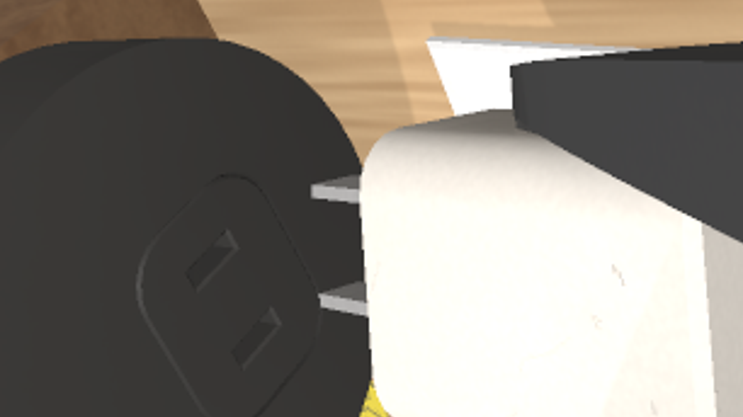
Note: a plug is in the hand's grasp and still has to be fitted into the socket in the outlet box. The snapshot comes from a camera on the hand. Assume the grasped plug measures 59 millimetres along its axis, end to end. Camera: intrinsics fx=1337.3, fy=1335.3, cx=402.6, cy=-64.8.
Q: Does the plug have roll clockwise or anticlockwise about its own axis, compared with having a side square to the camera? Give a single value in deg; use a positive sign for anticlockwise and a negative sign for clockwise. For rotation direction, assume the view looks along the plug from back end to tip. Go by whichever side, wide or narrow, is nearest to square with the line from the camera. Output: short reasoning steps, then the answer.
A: Across its tip, its midline runs from x=329, y=179 to x=338, y=299
Square to the camera, that would run from x=343, y=179 to x=324, y=301
So it's rolled about 18° anticlockwise
=> 18

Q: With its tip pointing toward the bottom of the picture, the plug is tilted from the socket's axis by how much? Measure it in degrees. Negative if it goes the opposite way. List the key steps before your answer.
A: Tip at x=334, y=239
50 mm back along its center line: x=698, y=293
If it were straight, that would be at x=710, y=282
The difference has a component of 13.5 px toward the bottom of the picture
At about 11.1 px/mm, that's 13.5 / 11.1 = 1.2 mm
Its back end leans asin(1.2 / 50) = 1° that way, so its tip points toward the top of the picture
=> -1

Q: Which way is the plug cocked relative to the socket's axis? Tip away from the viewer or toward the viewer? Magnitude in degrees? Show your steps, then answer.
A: If it were straight, the plug would be seen about 45° from end-on
It's seen about 43° from end-on
Its back end leans 45 - 43 = 2° toward the viewer, so its tip points away from the viewer
=> away, 2 degrees

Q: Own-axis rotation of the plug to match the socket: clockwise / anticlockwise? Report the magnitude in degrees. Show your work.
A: Across its tip, its midline runs from x=329, y=179 to x=338, y=299
Matched to the socket, that would run from x=308, y=192 to x=358, y=285
So it's rolled about 29° clockwise
=> anticlockwise, 29 degrees

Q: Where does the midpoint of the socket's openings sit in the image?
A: x=235, y=299

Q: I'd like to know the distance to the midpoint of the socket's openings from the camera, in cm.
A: 17.4 cm

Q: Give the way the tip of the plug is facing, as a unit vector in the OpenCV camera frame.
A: [-0.71, 0.06, 0.71]

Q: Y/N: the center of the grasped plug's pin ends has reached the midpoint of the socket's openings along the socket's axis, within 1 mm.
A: no

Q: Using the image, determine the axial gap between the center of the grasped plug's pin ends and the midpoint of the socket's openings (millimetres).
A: 15.5 mm

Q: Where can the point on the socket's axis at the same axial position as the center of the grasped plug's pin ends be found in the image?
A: x=322, y=314

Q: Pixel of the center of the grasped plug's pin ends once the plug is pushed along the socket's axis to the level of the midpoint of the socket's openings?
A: x=247, y=230
